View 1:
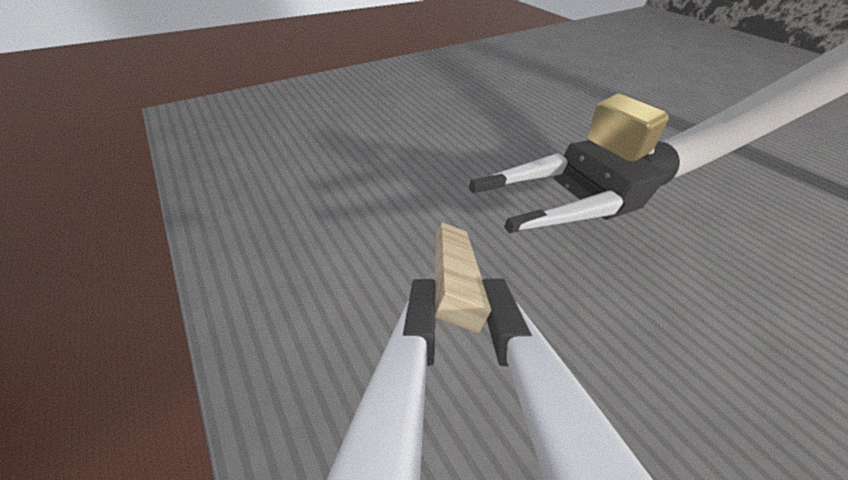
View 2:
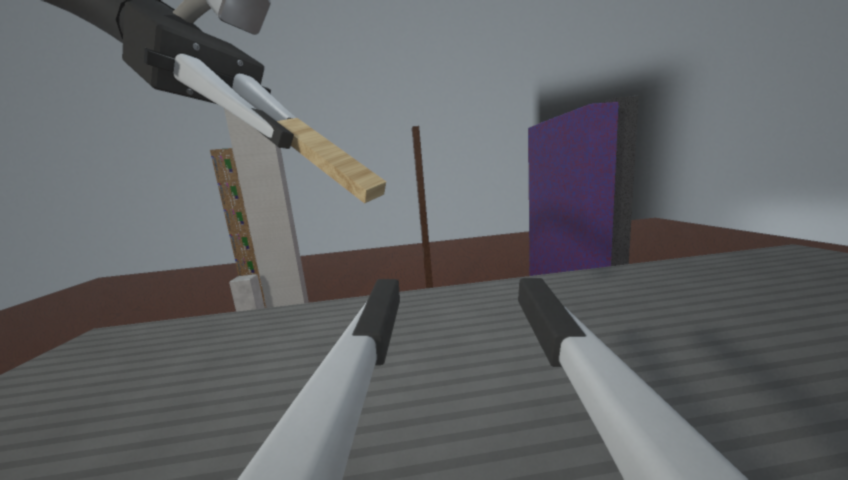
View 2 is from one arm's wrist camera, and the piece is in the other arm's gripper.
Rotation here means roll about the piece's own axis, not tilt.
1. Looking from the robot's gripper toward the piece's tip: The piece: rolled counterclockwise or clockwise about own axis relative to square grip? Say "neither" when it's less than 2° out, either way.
Clockwise
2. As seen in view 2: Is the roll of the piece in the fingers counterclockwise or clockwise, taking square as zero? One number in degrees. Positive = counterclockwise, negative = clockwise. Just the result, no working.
22
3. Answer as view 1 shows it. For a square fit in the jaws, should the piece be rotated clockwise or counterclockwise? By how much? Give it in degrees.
Counterclockwise, 22°
